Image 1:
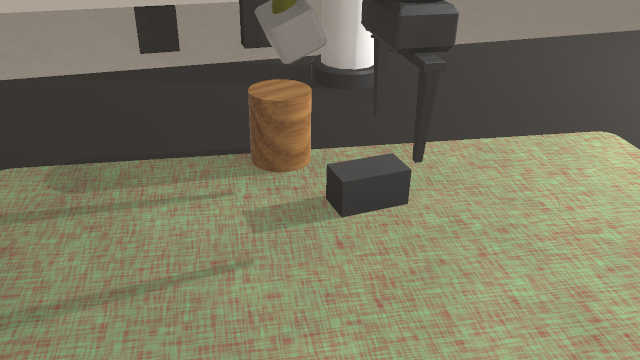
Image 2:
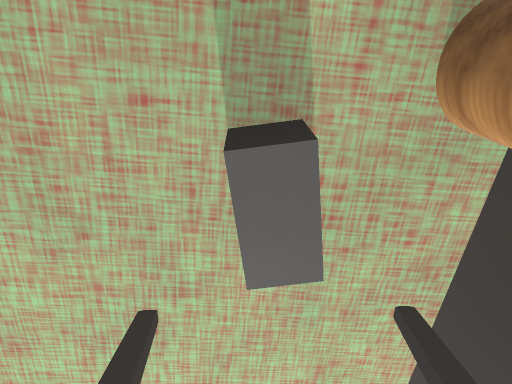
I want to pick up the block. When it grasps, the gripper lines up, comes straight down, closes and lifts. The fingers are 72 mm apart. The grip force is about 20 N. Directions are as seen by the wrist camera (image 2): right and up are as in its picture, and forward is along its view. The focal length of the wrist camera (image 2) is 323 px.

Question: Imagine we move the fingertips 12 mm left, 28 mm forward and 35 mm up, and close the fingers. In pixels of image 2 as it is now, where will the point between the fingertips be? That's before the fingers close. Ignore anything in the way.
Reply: [241, 197]

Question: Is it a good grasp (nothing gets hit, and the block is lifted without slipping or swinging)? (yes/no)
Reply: yes

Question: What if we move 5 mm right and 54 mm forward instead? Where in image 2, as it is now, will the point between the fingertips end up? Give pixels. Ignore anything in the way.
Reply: [279, 269]

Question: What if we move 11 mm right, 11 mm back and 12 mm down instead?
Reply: [322, 372]

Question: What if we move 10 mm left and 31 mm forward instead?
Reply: [246, 283]

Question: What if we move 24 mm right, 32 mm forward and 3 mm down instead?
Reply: [330, 289]

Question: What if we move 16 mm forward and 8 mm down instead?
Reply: [274, 319]
